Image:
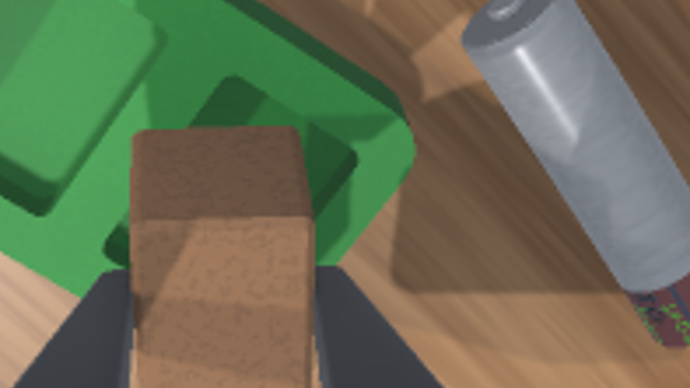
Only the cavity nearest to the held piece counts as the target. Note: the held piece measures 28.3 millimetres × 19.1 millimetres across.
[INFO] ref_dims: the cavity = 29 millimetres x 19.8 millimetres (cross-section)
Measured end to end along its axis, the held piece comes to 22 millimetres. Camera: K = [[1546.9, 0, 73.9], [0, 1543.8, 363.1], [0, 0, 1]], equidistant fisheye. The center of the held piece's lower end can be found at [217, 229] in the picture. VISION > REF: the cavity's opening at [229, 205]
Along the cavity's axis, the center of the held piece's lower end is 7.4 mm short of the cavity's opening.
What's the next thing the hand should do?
Swing the held piece's tail end 6° closer to the camera, pivoting on its leading end. Roll it 36° clockwise, as seen from its tail end. Shift the held piece 1 mm right. Then push it straight in.
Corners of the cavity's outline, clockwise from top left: [228, 69], [364, 156], [228, 330], [96, 252]
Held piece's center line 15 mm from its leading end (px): [222, 302]
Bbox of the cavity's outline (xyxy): [96, 69, 364, 330]
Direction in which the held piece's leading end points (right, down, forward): [0.04, -0.60, 0.80]
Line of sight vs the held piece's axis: 32°
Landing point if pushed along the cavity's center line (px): [217, 203]
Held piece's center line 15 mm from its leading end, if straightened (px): [220, 290]
